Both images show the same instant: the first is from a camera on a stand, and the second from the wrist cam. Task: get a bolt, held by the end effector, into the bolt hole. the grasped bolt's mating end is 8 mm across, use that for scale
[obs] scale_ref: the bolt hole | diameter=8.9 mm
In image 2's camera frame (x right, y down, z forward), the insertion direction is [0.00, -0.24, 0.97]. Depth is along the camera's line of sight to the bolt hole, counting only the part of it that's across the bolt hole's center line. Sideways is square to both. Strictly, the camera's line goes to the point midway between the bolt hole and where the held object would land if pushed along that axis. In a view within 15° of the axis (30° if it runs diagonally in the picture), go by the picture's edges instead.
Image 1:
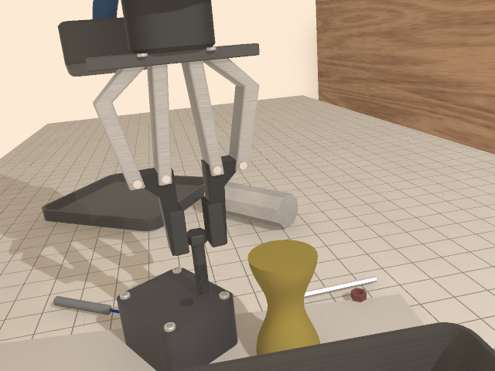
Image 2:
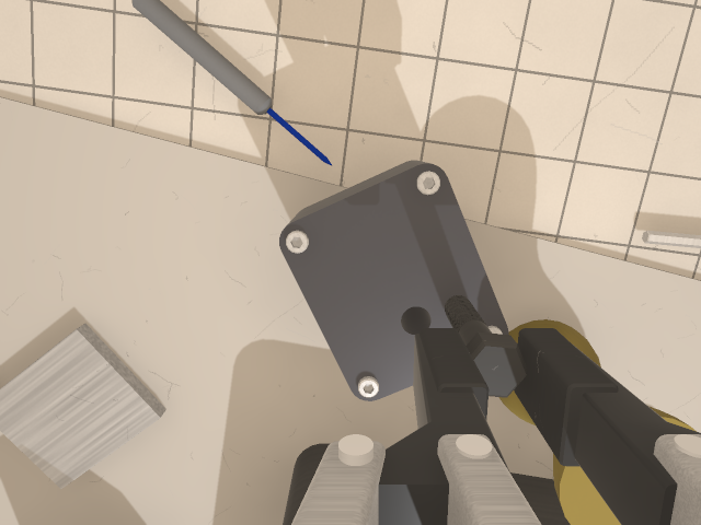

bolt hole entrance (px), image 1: (186,302)
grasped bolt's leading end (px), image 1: (203,292)
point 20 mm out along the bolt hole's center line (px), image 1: (182,272)
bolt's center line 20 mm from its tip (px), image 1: (199,263)
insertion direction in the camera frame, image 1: [0.08, 0.95, 0.31]
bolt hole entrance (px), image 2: (416,320)
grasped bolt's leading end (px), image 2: (457,307)
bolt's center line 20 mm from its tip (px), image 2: (473,333)
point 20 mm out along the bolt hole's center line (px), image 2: (425,348)
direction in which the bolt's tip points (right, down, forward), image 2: [0.00, -0.24, 0.97]
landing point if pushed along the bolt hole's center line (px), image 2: (456,306)
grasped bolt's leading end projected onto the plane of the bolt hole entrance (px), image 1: (203,293)
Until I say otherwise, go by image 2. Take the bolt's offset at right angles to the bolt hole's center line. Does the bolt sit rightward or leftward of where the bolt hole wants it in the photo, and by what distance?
Rightward, 12.6 mm
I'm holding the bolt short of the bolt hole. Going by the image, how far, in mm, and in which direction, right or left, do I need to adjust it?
12.6 mm, left
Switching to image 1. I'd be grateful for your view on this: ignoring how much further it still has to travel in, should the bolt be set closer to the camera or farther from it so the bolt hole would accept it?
closer
